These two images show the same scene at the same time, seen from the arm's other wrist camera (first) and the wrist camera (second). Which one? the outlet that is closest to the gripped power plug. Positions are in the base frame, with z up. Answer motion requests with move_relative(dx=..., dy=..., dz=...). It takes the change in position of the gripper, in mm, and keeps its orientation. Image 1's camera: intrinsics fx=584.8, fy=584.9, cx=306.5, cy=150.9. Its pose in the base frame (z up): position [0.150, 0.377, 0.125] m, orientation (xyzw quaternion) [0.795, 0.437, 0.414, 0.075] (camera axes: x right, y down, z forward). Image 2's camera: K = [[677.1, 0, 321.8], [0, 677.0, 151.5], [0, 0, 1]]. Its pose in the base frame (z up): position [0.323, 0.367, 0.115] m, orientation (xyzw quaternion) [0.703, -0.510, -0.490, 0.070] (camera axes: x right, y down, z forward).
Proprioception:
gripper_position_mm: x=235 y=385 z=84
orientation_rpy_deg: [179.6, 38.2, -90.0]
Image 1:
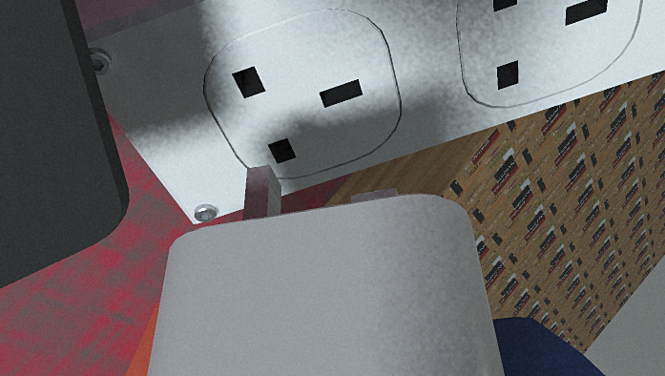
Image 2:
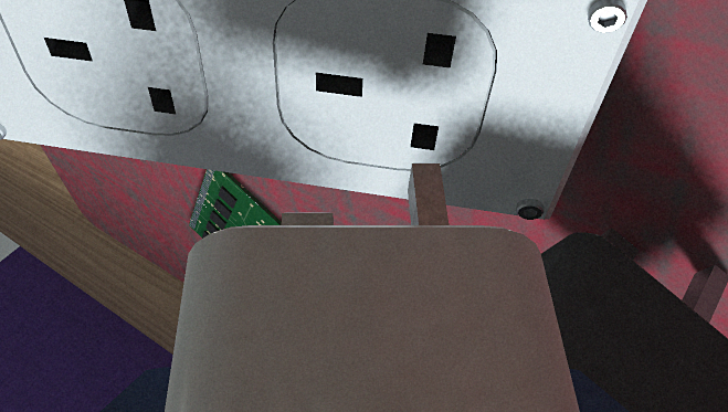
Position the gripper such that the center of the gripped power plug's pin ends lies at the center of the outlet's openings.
move_relative(dx=1, dy=13, dz=-25)
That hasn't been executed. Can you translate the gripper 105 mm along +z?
move_relative(dx=0, dy=0, dz=105)
